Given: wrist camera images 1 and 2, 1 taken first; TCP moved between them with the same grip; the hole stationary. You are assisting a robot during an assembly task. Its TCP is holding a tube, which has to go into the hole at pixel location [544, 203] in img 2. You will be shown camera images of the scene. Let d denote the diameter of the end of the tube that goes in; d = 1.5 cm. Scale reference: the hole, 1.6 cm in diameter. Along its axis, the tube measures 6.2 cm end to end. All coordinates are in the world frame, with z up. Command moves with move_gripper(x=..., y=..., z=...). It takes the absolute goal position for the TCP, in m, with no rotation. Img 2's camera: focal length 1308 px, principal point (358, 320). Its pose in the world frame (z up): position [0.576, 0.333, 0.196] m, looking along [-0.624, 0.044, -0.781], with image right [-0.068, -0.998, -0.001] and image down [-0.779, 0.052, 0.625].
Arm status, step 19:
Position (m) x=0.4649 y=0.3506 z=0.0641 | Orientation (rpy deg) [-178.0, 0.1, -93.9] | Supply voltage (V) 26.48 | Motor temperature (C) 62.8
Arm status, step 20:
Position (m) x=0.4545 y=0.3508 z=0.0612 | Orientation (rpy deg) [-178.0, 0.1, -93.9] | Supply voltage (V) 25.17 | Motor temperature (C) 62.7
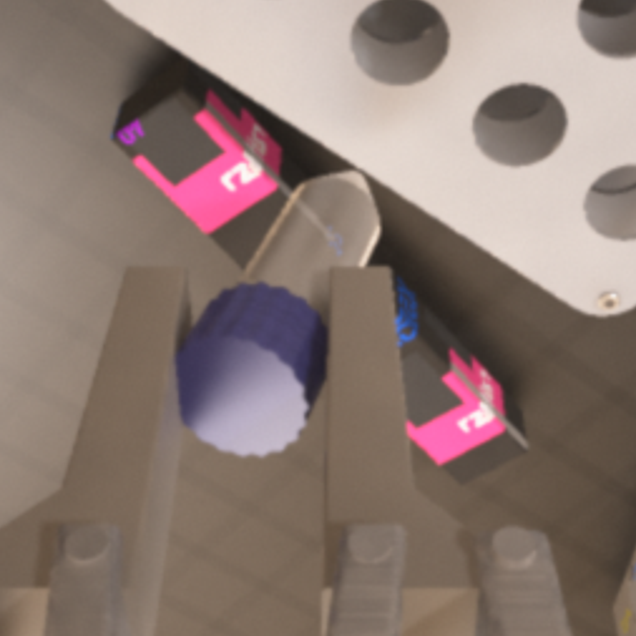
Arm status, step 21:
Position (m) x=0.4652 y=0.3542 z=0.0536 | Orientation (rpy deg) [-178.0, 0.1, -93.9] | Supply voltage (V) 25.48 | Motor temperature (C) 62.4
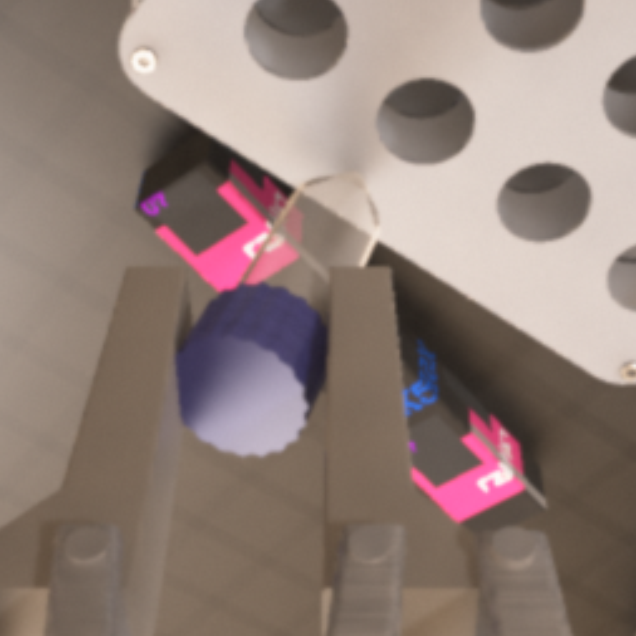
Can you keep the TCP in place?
move_gripper(x=0.4652, y=0.3542, z=0.0536)

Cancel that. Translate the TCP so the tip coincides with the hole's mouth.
move_gripper(x=0.4583, y=0.3227, z=0.0530)
